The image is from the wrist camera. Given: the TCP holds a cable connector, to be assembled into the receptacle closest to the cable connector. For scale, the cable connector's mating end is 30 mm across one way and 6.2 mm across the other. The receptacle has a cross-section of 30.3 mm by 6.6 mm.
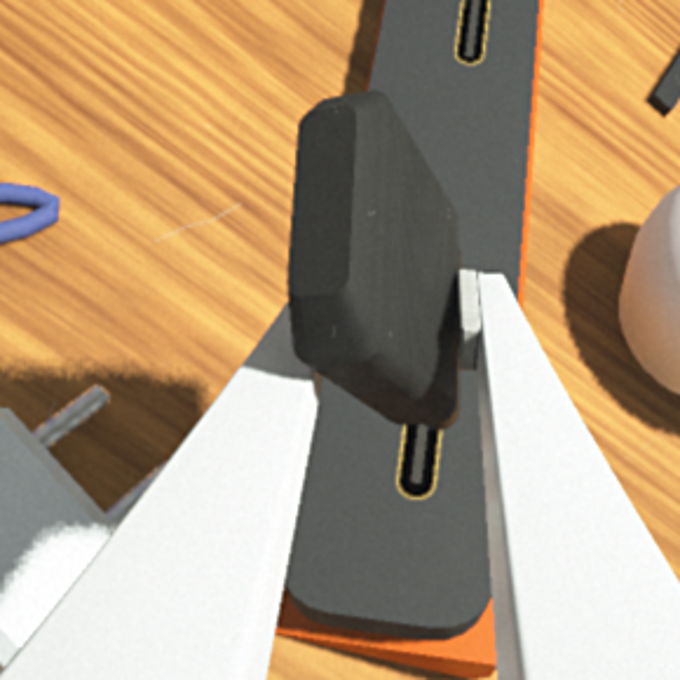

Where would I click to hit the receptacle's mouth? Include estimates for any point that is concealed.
(423, 423)
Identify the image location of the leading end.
(440, 332)
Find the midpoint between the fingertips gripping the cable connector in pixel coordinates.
(406, 286)
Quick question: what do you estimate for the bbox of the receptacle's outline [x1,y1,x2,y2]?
[397, 354, 447, 498]
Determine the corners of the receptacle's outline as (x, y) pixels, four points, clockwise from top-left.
(415, 354), (447, 358), (431, 498), (397, 493)
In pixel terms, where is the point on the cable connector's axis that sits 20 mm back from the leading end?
(400, 286)
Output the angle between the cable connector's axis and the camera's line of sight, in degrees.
23
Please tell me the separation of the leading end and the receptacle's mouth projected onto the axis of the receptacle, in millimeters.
45
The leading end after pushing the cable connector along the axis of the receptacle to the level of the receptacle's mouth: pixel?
(425, 446)
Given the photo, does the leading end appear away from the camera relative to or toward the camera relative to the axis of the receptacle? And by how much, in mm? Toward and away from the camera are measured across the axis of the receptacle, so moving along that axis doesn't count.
5 mm toward
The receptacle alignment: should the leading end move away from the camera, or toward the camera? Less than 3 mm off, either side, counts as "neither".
away
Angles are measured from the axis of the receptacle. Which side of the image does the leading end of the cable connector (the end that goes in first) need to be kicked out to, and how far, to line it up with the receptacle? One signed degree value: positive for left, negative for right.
18°
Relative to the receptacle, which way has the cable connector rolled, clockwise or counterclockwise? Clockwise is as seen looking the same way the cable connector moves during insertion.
counterclockwise
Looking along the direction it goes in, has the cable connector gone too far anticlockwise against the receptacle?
Yes
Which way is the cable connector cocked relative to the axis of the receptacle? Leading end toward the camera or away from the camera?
away
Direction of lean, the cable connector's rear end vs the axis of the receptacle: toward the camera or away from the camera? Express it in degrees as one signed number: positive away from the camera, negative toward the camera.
-14
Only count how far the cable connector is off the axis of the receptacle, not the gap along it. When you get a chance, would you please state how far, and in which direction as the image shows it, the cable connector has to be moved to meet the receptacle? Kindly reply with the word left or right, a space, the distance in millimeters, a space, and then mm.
left 1 mm
